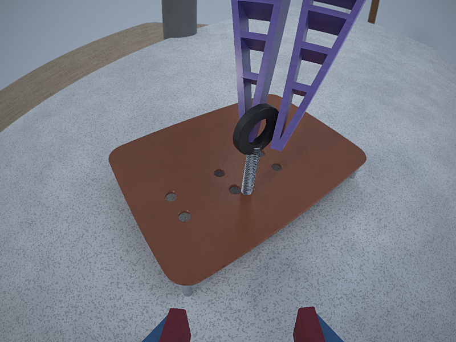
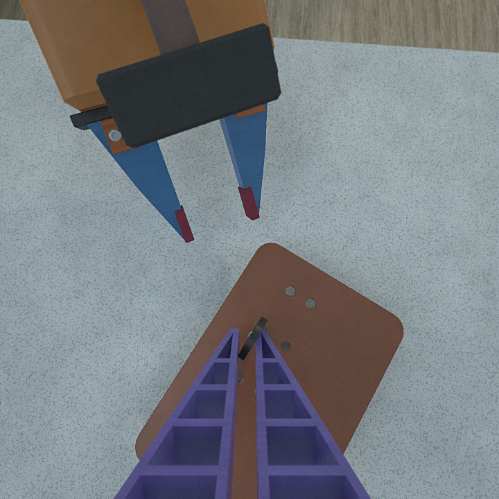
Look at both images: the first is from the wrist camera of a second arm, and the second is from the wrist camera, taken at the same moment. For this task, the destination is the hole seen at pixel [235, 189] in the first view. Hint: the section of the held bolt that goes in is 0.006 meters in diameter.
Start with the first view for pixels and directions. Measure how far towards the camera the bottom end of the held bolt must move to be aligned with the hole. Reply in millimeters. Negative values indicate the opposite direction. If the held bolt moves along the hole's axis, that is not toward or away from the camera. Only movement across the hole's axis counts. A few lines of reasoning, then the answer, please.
Tip at (246, 191), hole at (235, 189)
Gap along the axis ≈ 0.2 mm
Pushed straight in, it lands at (246, 191)
Its miss has a component of 1.2 px closer to the camera
Scale that way ≈ 1.43 px/mm
Offset = 1.2 / 1.43 = 0.8 mm
Answer: -0.8
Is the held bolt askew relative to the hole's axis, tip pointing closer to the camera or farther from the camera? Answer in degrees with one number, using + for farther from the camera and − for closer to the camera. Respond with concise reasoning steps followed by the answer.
Tip at (246, 191)
50 mm back along its center line: (261, 109)
If it were straight, that would be at (256, 107)
The difference has a component of 1.0 px closer to the camera
At about 1.26 px/mm, that's 1.0 / 1.26 = 0.8 mm
Its rear end leans asin(0.8 / 50) = 1° that way, so its tip points farther from the camera
Answer: 1
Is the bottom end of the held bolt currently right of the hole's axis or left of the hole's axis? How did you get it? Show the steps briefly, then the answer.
Tip at (246, 191), hole at (235, 189)
Gap along the axis ≈ 0.2 mm
Pushed straight in, it lands at (246, 191)
Its miss has a component of 11.3 px right
Scale that way ≈ 1.89 px/mm
Offset = 11.3 / 1.89 = 6.0 mm
Answer: Right
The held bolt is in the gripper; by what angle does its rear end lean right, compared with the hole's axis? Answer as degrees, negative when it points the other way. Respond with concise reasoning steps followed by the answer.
Tip at (246, 191)
50 mm back along its center line: (261, 109)
If it were straight, that would be at (256, 107)
The difference has a component of 5.0 px right
At about 2.57 px/mm, that's 5.0 / 2.57 = 1.9 mm
Its rear end leans asin(1.9 / 50) = 2° that way, so its tip points left
Answer: 2
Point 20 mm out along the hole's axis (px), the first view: (237, 161)
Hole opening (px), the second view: (264, 333)
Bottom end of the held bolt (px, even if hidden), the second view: (255, 334)
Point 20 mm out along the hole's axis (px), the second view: (266, 334)
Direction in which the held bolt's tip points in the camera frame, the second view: [0.04, 0.22, 0.98]
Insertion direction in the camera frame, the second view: [0.00, 0.21, 0.98]
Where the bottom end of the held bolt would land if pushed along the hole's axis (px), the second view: (255, 334)
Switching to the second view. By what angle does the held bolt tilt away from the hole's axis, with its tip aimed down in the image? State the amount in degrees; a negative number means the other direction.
0
